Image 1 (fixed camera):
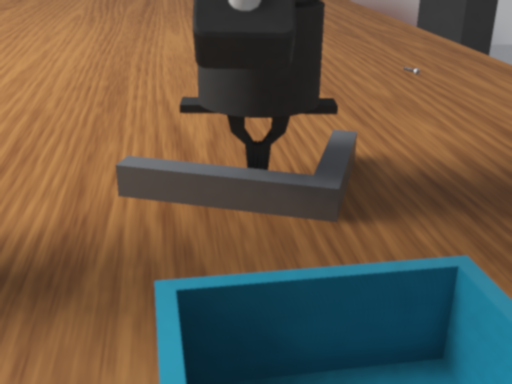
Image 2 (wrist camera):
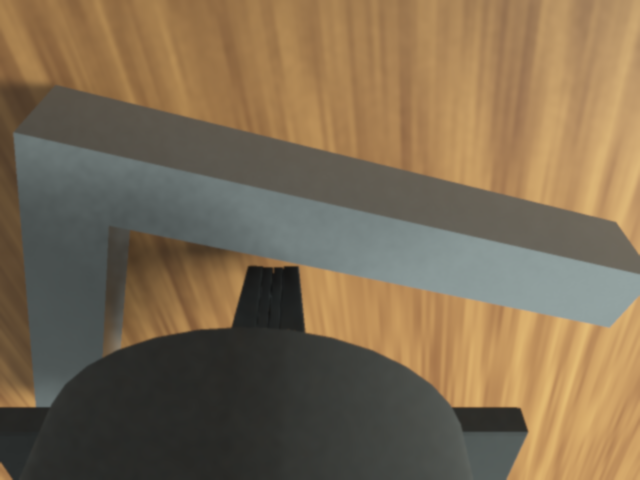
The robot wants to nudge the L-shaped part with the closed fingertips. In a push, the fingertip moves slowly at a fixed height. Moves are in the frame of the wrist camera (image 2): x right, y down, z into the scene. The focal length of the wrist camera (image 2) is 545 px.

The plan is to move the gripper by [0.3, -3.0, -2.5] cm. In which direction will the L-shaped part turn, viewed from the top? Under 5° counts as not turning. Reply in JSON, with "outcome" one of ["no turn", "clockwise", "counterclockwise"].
{"outcome": "counterclockwise"}
